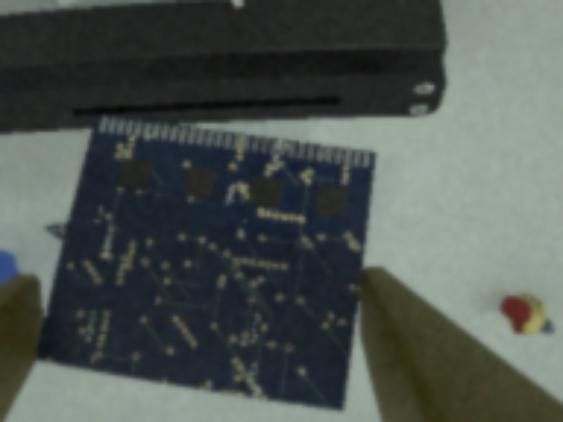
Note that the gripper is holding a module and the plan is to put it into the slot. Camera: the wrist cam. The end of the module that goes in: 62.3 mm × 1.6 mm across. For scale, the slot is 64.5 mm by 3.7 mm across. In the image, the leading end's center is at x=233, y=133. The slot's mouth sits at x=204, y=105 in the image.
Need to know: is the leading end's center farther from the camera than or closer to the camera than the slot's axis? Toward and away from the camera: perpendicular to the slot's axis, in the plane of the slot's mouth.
closer
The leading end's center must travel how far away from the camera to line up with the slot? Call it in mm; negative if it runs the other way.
12.3
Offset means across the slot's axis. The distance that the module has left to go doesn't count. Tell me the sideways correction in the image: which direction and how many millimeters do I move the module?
Left, 6.7 mm
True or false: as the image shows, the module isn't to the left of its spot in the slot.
True
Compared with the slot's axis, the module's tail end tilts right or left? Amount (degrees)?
left, 10°
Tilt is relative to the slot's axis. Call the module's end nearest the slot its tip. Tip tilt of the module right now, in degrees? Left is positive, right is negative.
-10°
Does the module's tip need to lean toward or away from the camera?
It needs to lean away from the camera.
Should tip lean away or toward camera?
away
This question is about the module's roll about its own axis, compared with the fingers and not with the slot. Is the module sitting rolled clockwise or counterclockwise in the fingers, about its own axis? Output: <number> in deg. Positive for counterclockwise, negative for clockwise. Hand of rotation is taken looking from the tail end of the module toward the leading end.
0
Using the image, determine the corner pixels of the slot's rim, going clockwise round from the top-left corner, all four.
x=71, y=109, x=340, y=96, x=339, y=104, x=74, y=116
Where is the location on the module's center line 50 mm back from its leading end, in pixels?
x=190, y=357
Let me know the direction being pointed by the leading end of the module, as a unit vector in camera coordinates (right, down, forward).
[0.15, -0.93, 0.35]
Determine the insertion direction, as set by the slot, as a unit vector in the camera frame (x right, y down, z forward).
[-0.03, -0.93, 0.37]
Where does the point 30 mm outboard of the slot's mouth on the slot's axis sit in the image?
x=203, y=222
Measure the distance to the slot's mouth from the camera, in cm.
19.8 cm
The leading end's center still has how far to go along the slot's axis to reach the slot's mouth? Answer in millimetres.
14.3 mm
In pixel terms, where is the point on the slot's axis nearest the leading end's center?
x=204, y=159
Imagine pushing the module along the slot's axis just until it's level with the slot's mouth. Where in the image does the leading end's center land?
x=233, y=78
